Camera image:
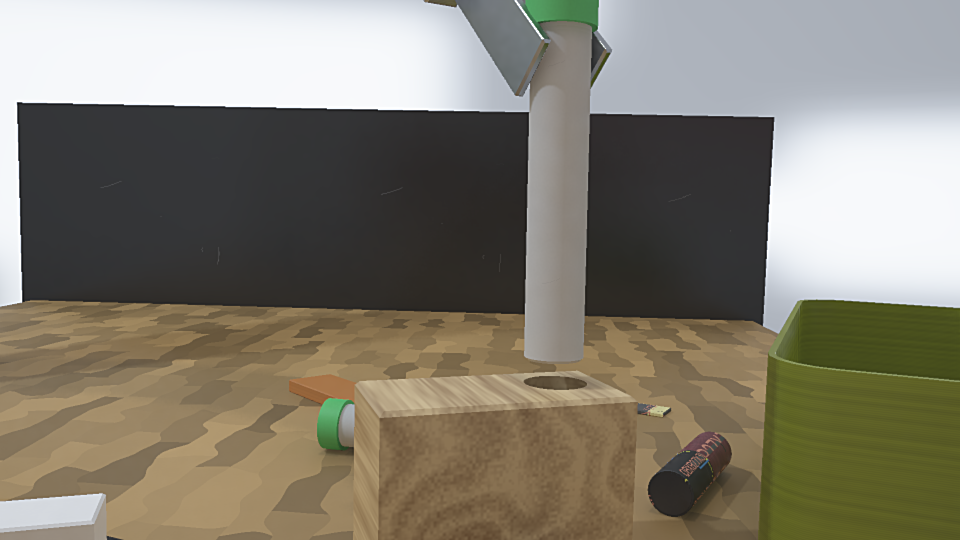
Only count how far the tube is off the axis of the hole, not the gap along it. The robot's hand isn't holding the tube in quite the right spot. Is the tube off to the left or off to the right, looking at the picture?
It's off to the left.
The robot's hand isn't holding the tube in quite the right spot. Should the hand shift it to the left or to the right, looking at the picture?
It should shift it to the right.
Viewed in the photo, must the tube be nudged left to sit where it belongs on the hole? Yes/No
No
